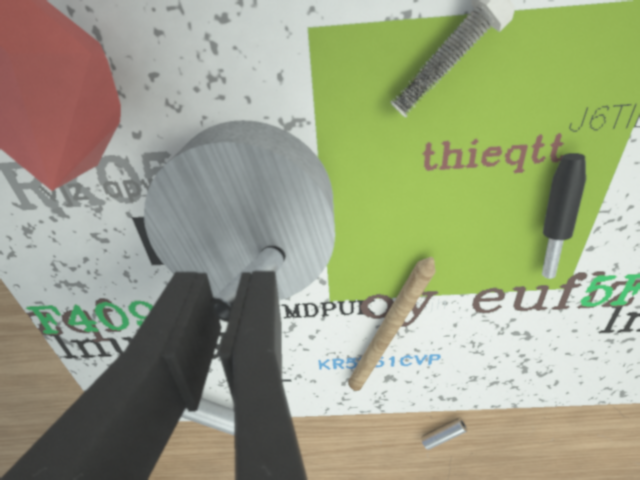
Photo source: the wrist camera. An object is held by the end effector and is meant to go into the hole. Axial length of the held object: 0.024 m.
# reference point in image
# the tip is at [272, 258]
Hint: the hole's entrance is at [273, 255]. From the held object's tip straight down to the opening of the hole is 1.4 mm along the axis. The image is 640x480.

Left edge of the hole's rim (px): [260, 253]
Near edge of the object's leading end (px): [274, 248]
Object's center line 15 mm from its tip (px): [243, 288]
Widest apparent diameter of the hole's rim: 25 px
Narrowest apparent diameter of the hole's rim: 20 px
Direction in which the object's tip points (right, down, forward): [0.36, -0.46, 0.81]
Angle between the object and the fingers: 22°
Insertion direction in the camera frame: [0.00, -0.55, 0.83]
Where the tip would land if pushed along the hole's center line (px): [273, 255]
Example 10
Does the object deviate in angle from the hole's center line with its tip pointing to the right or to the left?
Right
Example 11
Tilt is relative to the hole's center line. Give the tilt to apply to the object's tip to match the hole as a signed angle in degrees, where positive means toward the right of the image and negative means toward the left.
-22°
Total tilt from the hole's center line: 22°
